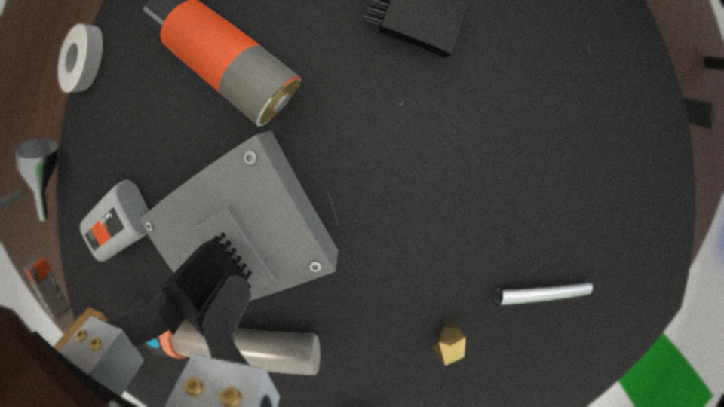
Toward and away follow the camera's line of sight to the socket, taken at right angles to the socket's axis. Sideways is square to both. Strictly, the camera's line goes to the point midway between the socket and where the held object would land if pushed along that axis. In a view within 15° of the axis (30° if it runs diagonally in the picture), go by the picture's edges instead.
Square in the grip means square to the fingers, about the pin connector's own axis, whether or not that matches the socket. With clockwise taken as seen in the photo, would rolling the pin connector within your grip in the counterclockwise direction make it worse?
Yes
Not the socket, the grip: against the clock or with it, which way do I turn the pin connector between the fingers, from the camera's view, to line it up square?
with
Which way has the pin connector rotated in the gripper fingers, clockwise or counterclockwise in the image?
Counterclockwise
